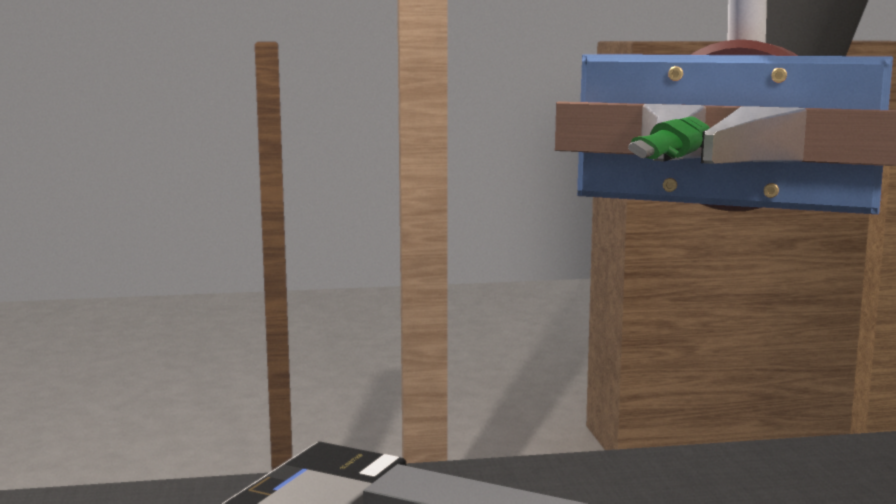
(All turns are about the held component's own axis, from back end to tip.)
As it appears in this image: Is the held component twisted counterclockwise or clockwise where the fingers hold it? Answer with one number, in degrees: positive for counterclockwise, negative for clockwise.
-30
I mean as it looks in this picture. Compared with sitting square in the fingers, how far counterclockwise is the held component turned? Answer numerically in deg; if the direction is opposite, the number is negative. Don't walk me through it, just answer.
-30
